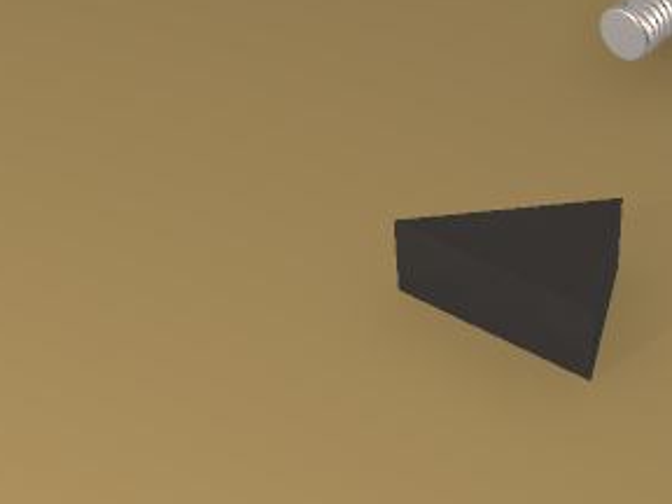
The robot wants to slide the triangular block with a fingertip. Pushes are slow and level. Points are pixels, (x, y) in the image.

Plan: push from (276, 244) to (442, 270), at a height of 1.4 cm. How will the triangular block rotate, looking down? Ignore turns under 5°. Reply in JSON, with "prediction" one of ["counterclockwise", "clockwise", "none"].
{"prediction": "none"}

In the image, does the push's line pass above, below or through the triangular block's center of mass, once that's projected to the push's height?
Through it

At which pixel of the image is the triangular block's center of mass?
(535, 277)

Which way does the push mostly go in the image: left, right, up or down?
right
